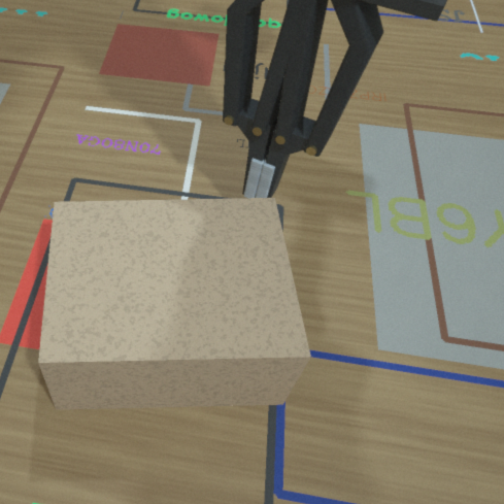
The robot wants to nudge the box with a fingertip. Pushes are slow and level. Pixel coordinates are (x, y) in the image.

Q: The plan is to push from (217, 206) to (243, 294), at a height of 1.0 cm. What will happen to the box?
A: It slides, and turns clockwise by about 30° (seen from above).
